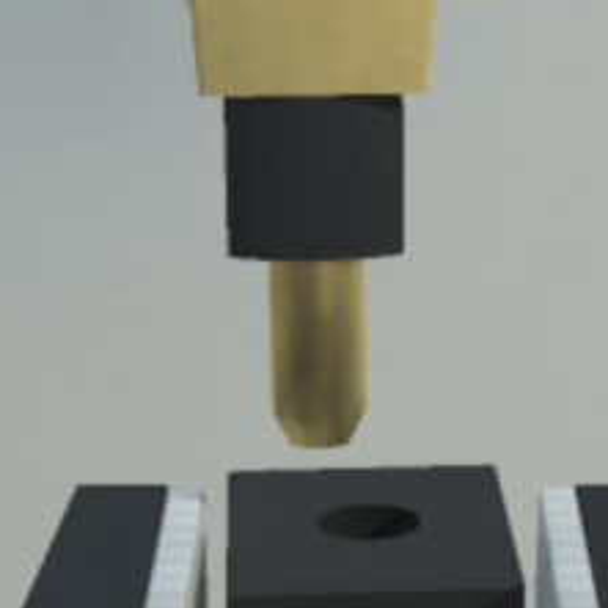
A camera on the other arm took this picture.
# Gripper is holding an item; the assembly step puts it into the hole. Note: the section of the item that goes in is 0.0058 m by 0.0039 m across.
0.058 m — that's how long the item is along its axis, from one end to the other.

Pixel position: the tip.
(319, 443)
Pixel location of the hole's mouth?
(368, 521)
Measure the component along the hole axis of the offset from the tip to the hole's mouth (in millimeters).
6.4
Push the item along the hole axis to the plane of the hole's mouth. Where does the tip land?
(320, 536)
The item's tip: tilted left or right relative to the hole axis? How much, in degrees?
0.6 degrees right
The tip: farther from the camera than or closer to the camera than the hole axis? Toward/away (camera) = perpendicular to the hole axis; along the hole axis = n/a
closer
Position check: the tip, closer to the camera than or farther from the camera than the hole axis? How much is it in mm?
1.8 mm closer
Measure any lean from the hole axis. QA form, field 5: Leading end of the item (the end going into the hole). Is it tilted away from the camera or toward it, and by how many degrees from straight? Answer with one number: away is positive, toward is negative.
-11.2°
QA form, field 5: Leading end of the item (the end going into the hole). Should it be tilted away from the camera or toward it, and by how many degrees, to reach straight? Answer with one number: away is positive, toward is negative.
11.2°
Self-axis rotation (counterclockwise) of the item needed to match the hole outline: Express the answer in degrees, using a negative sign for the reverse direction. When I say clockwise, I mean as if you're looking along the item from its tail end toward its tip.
0.4
